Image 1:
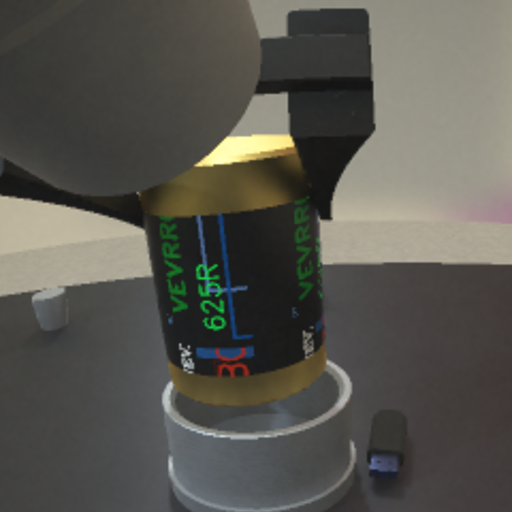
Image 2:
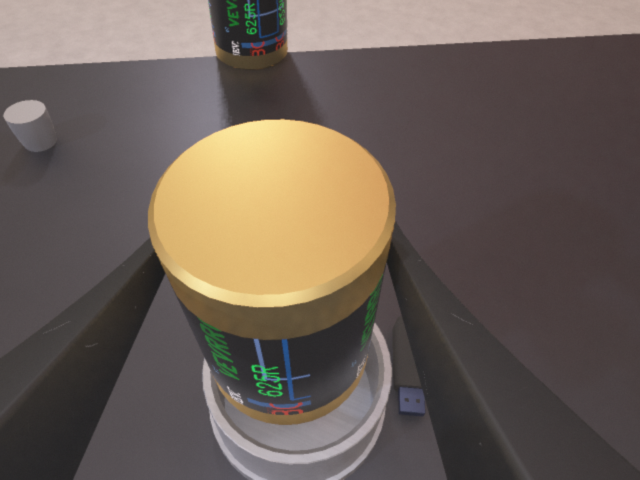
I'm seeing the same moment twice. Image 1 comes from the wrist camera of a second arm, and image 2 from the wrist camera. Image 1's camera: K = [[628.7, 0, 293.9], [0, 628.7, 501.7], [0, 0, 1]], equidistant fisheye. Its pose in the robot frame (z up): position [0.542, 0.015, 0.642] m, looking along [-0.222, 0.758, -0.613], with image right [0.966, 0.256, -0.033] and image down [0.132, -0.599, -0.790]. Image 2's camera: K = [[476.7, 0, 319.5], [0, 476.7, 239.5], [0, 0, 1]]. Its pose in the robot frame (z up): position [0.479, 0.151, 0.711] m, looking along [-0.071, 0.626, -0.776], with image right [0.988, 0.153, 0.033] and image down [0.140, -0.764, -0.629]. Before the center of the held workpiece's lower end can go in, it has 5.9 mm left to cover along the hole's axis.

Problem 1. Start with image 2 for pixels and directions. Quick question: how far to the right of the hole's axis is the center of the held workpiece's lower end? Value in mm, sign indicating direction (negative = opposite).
-3

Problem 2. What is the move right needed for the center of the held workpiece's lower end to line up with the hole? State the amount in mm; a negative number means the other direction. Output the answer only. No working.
3

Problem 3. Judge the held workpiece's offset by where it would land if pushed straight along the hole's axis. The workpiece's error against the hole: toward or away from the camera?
Away

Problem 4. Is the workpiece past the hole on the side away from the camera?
Yes

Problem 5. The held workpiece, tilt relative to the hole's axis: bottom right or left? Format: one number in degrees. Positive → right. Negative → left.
2

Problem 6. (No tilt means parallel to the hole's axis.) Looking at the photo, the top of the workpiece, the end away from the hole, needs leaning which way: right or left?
right

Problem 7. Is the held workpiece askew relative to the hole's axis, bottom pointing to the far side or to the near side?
Far side

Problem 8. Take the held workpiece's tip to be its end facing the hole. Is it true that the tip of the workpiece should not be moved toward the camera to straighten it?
No
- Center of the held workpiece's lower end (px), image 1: (248, 369)
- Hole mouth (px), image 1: (256, 387)
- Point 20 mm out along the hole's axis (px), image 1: (253, 343)
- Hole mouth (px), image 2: (298, 363)
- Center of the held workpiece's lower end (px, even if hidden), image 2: (289, 346)
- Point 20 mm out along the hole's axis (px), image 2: (297, 340)
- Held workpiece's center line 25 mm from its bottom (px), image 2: (286, 317)
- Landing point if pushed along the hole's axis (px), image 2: (289, 352)
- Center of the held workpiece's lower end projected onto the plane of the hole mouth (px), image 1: (249, 381)
